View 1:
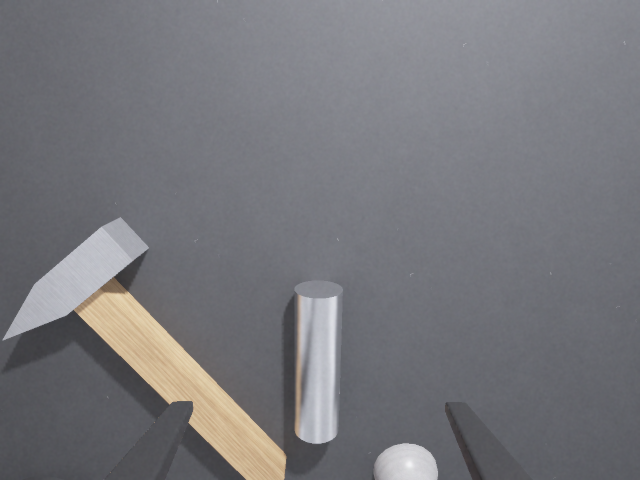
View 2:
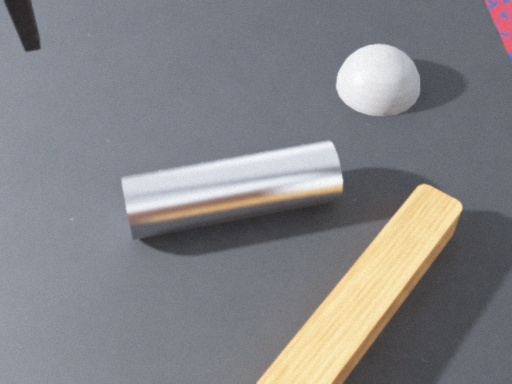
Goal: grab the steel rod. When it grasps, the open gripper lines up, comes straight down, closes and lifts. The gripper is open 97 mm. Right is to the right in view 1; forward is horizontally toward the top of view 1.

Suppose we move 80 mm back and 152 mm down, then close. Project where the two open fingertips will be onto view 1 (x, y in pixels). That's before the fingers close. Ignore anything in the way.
(256, 372) and (383, 372)

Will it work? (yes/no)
no

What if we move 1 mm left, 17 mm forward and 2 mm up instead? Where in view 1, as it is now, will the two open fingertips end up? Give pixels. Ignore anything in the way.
(186, 370) and (447, 371)

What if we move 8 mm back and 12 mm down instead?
(202, 406) and (436, 406)

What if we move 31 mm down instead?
(212, 363) and (426, 363)

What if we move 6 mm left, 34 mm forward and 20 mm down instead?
(186, 301) and (424, 302)
